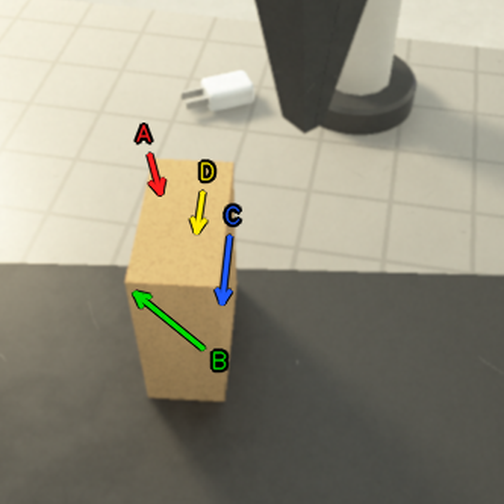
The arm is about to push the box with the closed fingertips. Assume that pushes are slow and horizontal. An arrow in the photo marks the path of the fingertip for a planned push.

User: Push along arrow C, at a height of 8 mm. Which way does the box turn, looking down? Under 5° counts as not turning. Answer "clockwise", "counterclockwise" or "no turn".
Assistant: clockwise
